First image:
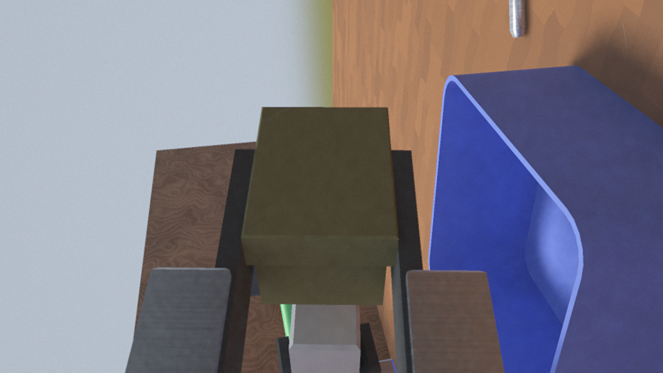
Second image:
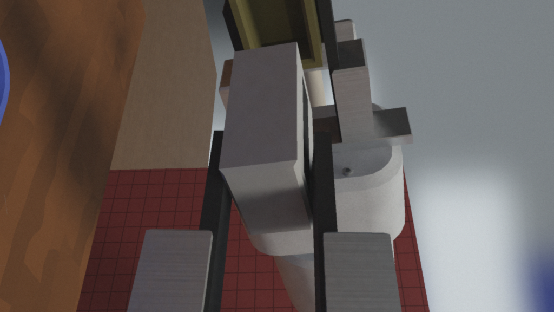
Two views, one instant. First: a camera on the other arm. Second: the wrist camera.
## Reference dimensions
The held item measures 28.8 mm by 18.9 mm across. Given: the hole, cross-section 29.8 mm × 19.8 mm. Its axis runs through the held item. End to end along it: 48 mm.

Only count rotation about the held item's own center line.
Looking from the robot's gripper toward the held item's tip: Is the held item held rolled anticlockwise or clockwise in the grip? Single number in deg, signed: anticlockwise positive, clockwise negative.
12
